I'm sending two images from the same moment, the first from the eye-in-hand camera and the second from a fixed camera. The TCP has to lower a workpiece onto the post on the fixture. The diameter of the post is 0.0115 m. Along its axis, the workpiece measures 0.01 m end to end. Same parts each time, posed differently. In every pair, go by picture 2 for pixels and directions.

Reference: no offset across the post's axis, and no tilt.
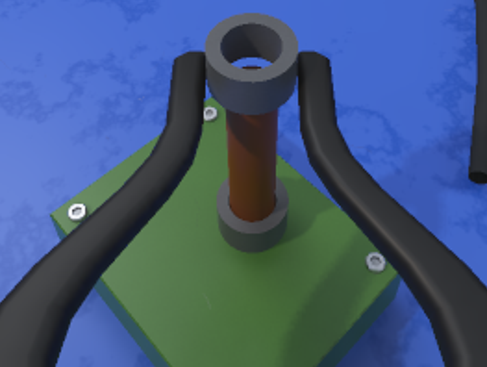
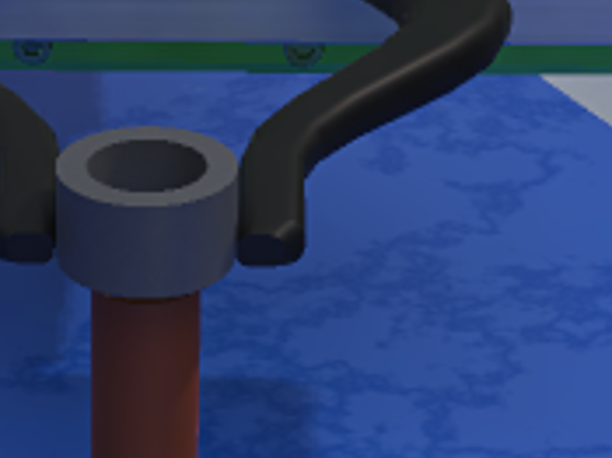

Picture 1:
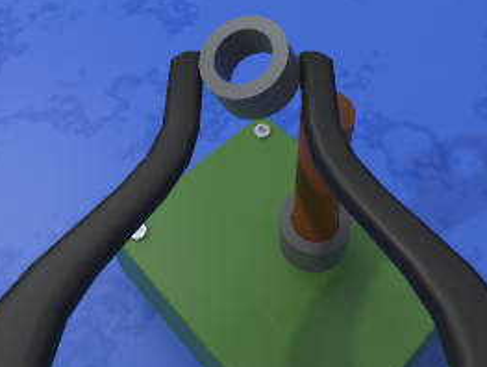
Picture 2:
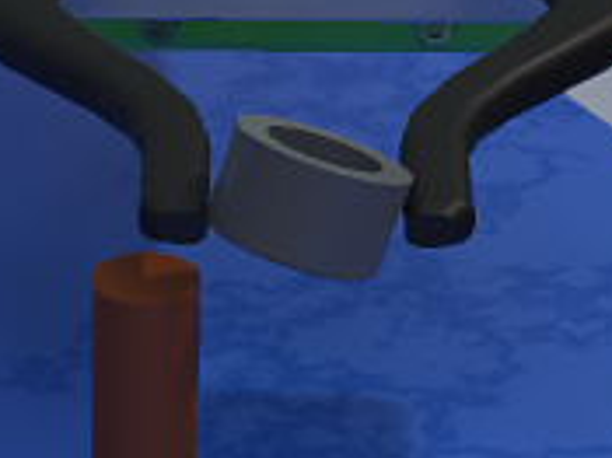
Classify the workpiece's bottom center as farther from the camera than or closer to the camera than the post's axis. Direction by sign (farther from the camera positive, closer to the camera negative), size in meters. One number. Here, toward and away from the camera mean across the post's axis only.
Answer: -0.0040

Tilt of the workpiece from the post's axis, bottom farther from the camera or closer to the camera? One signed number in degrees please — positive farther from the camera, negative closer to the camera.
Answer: -13

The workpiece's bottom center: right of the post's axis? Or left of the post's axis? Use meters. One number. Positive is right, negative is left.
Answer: 0.0145

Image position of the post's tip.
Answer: (145, 278)

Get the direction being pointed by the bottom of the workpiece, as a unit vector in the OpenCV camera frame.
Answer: [-0.29, 0.86, 0.42]

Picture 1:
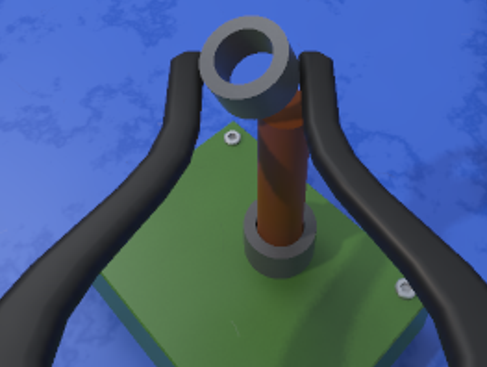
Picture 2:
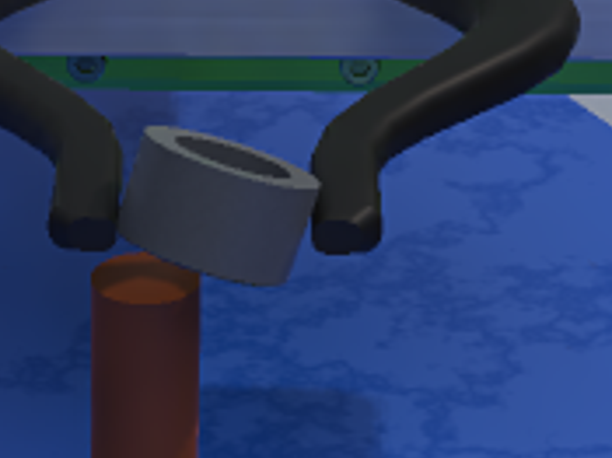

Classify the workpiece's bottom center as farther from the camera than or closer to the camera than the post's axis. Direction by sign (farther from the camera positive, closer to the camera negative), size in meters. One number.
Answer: -0.0038

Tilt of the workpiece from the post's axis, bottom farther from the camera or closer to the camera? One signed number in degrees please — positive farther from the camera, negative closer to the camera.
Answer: -15

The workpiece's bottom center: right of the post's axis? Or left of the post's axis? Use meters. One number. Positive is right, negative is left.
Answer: 0.0056

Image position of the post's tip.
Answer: (145, 278)

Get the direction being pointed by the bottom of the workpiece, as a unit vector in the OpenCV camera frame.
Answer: [-0.28, 0.88, 0.38]
